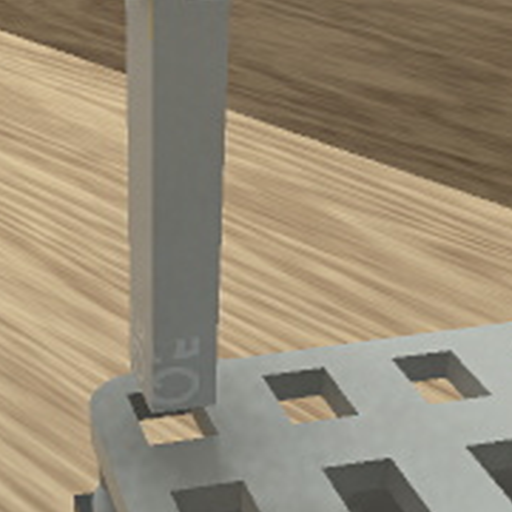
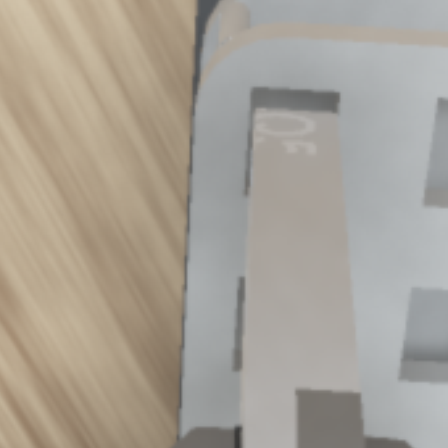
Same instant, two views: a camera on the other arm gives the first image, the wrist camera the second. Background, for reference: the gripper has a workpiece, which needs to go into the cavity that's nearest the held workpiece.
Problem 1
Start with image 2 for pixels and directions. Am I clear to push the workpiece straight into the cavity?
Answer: Yes. It's lined up and straight, so guide it straight in.
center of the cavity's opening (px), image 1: x=171, y=414
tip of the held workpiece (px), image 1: x=171, y=385
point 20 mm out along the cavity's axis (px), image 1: x=172, y=325
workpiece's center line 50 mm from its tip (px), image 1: x=174, y=137
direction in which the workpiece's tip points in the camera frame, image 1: [0.00, 0.83, 0.56]
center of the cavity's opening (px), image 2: x=291, y=145
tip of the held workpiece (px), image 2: x=291, y=162
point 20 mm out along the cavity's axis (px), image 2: x=292, y=201
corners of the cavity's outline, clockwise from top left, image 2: x=251, y=86, x=340, y=91, x=329, y=200, x=244, y=195
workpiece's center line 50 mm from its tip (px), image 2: x=294, y=333
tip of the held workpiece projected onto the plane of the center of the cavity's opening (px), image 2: x=291, y=144
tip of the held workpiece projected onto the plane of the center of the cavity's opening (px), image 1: x=171, y=413
